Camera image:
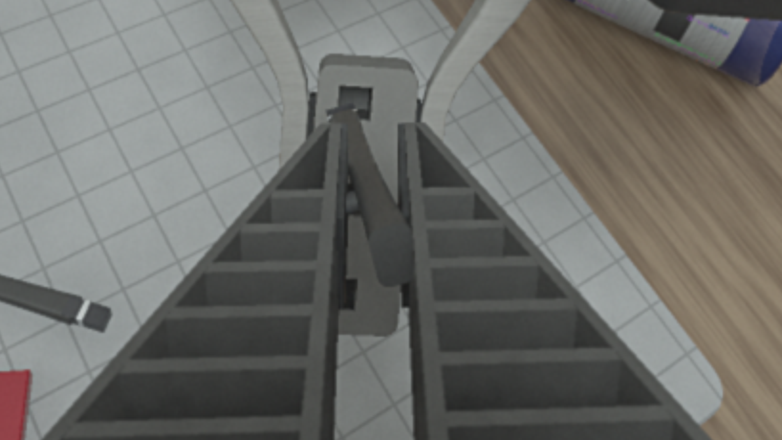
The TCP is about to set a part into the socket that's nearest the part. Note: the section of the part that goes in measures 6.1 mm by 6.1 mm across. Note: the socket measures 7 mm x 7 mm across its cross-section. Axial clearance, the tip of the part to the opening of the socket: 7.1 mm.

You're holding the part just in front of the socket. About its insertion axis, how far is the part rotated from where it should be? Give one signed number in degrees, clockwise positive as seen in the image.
-19.2°
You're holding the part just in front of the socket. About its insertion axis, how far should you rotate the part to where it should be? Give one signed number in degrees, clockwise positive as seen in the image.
+19.2°
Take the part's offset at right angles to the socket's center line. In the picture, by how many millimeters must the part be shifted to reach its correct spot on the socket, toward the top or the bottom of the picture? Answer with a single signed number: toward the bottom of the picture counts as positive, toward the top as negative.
-2 mm
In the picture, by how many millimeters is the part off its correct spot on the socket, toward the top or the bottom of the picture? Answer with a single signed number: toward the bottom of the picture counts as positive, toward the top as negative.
+2 mm
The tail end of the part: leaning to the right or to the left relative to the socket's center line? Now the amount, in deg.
4.7 deg right
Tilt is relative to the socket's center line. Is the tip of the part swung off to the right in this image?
No.
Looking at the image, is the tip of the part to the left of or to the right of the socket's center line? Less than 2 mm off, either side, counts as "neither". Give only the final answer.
Left
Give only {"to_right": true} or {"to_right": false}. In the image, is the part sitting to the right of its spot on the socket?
{"to_right": false}
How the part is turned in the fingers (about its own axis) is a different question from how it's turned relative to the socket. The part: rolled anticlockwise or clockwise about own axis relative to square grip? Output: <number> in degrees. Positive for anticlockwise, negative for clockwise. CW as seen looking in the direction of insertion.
+14.3
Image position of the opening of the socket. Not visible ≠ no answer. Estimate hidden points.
[354, 103]
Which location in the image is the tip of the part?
[342, 119]
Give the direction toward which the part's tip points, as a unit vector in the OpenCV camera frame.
[-0.17, -0.09, 0.98]
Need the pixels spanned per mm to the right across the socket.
4.5
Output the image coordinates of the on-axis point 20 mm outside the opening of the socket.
[356, 123]
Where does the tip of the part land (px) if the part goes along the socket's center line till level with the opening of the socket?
[342, 112]
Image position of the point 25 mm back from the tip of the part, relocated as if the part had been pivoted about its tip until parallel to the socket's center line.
[343, 148]
